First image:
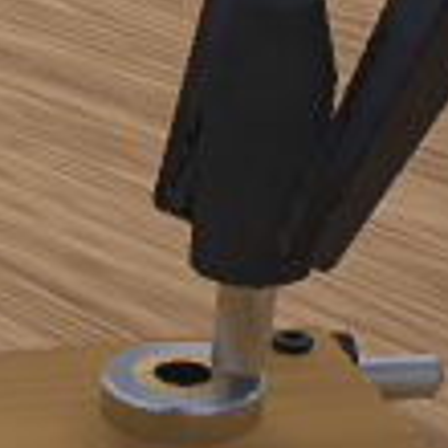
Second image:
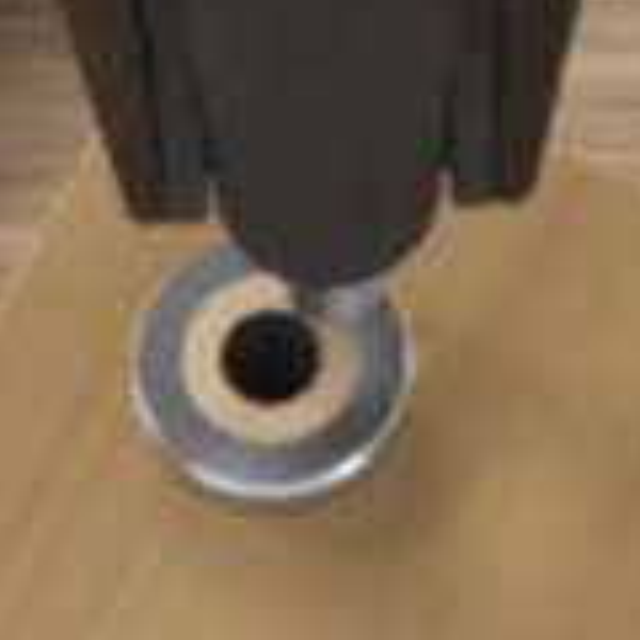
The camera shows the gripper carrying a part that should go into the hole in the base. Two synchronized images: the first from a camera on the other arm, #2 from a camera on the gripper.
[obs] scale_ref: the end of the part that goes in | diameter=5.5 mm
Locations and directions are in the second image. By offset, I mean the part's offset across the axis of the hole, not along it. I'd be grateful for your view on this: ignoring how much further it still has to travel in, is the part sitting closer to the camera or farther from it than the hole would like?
farther

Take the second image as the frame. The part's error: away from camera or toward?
Away from the camera.

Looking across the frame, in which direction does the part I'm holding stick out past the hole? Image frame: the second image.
To the right.

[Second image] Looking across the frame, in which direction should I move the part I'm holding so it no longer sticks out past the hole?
To the left.

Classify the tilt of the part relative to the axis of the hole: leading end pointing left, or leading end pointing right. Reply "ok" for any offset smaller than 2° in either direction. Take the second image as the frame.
ok
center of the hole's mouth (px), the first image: x=183, y=373
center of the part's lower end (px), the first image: x=238, y=369
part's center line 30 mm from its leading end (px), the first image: x=272, y=65
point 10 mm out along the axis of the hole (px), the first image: x=191, y=278
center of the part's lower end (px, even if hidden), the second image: x=331, y=284
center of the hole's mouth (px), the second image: x=270, y=357
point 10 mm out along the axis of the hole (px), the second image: x=261, y=274
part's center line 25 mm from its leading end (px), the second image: x=323, y=14
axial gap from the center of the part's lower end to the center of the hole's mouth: 0.5 mm
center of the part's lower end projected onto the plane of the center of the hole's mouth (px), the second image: x=331, y=288
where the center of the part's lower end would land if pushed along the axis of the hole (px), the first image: x=237, y=374
